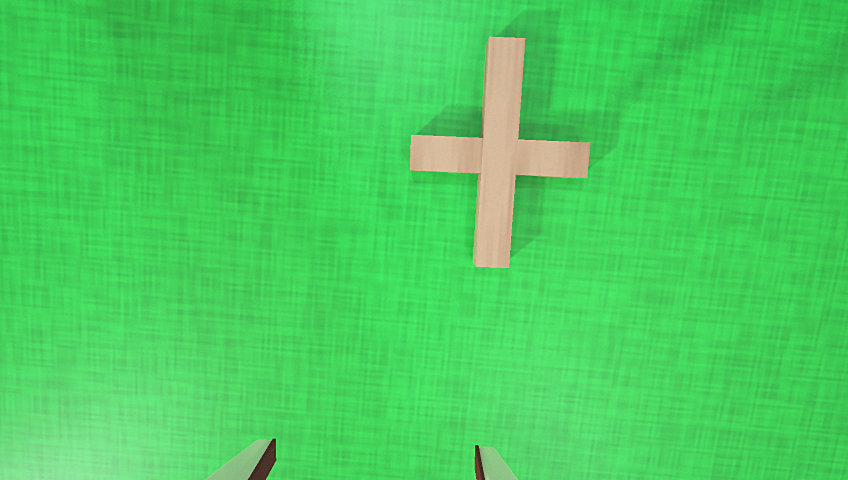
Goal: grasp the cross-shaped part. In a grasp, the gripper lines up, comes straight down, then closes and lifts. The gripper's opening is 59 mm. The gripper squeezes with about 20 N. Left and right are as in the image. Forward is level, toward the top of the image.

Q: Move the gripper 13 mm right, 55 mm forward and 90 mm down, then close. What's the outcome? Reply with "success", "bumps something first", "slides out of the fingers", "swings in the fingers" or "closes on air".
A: bumps something first

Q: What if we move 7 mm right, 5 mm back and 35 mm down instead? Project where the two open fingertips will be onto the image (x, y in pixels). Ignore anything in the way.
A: (326, 405) and (482, 410)

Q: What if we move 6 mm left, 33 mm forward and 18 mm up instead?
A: (219, 371) and (459, 378)

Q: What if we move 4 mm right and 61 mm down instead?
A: (334, 364) and (469, 368)

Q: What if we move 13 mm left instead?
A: (234, 449) and (432, 455)

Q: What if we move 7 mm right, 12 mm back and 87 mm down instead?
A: (351, 366) and (469, 370)

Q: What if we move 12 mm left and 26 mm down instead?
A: (266, 405) and (432, 410)

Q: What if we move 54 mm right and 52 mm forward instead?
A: (461, 278) and (672, 284)
